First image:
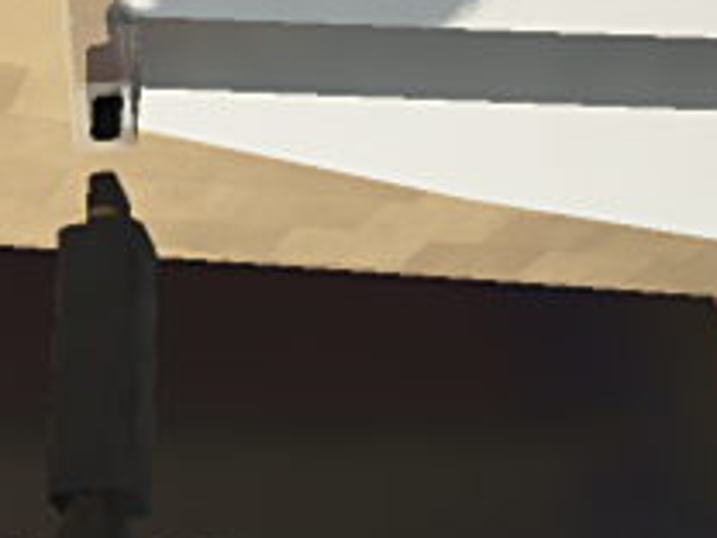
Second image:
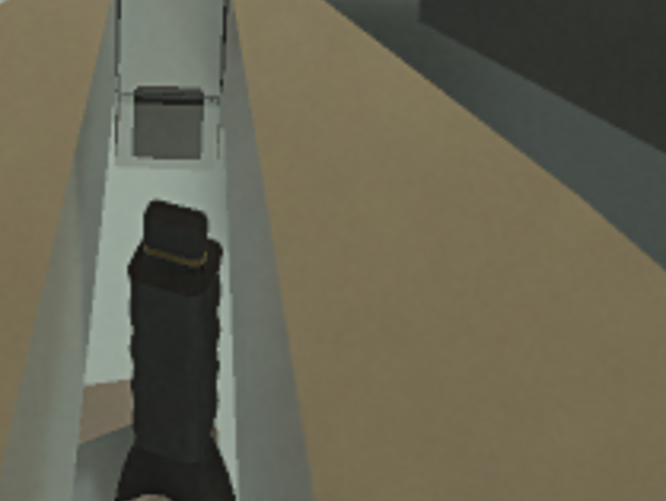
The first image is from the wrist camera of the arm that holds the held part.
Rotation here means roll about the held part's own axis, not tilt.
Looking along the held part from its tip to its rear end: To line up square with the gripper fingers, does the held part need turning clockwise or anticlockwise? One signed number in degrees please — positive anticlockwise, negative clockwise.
18
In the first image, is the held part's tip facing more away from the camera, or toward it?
Away
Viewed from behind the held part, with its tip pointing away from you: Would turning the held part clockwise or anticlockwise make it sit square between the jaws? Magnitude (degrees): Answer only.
Clockwise, 18°
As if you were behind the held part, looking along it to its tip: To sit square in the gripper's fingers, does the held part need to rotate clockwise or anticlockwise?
Clockwise
